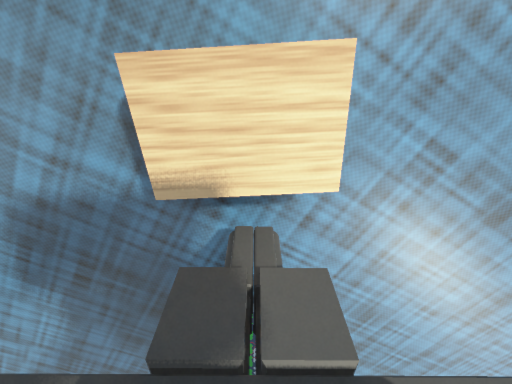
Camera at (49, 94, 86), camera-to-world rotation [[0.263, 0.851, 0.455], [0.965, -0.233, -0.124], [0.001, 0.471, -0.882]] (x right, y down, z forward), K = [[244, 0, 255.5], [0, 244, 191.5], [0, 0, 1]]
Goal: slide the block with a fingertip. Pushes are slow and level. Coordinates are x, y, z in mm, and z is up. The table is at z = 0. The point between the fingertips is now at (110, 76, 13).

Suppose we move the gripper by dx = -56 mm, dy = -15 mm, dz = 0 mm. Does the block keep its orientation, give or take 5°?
No.

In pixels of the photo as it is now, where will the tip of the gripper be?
(151, 117)

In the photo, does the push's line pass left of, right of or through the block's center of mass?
Left of it

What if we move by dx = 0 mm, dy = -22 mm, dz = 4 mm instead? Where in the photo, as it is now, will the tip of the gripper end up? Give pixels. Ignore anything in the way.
(197, 268)

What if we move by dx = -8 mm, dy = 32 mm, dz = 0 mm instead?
(333, 214)

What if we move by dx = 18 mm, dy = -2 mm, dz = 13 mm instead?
(261, 309)

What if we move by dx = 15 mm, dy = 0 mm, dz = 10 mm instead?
(264, 298)
